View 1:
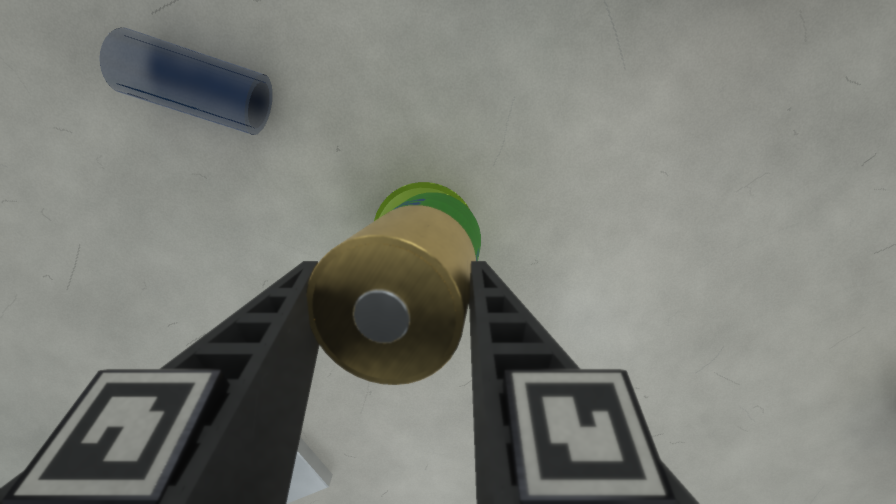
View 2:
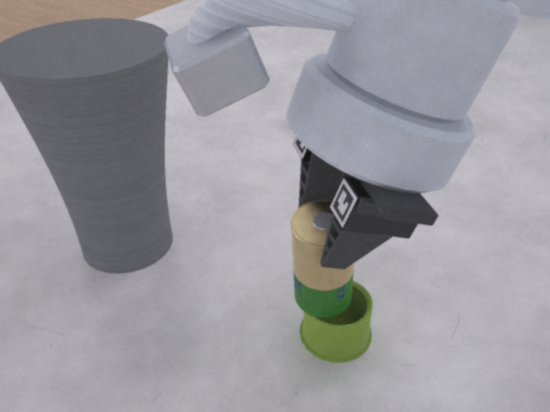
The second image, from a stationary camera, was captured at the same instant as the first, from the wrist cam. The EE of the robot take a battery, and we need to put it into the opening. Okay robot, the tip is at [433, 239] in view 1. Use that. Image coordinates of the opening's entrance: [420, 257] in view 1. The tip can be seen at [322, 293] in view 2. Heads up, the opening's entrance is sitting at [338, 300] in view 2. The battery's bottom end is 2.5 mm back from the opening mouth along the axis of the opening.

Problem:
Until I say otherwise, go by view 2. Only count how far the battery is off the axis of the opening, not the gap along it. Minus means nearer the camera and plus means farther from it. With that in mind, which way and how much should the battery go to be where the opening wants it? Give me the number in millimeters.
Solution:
-1.7 mm
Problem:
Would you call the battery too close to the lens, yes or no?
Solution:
No
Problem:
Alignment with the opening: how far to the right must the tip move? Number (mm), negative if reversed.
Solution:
9.1
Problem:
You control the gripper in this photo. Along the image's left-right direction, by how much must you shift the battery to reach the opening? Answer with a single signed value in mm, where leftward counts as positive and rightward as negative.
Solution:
-9.1 mm
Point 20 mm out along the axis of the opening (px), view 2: [340, 275]
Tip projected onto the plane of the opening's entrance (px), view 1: [434, 237]
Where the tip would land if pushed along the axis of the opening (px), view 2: [322, 296]
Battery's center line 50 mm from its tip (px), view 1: [396, 294]
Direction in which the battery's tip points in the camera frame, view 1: [0.14, -0.28, 0.95]
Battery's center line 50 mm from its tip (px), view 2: [323, 236]
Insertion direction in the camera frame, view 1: [0.00, -0.36, 0.93]
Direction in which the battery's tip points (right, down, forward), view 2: [0.06, 0.70, 0.71]
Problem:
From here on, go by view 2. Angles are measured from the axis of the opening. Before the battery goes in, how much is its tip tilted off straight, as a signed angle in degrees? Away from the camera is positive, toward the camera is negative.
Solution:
+9°
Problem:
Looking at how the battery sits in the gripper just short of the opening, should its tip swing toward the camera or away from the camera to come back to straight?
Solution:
Its tip should swing 9° toward the camera.
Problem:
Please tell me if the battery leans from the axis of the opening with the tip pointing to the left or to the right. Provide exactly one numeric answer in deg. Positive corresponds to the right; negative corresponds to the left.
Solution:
1
